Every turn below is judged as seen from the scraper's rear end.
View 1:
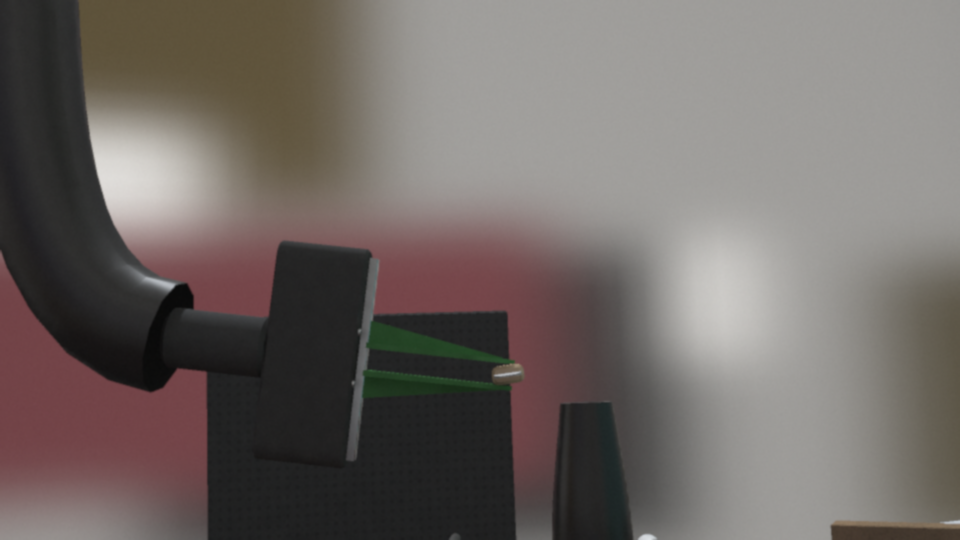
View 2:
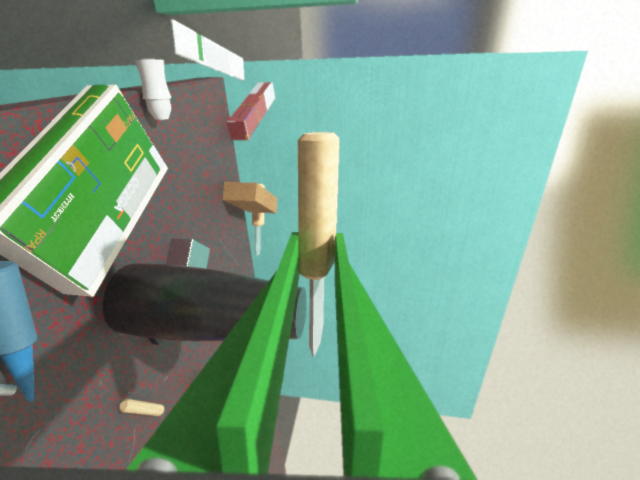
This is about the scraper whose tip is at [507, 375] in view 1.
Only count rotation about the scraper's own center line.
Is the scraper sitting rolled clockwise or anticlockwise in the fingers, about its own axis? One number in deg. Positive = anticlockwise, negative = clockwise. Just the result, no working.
-14
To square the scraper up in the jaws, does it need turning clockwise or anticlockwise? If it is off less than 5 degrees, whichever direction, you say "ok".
anticlockwise
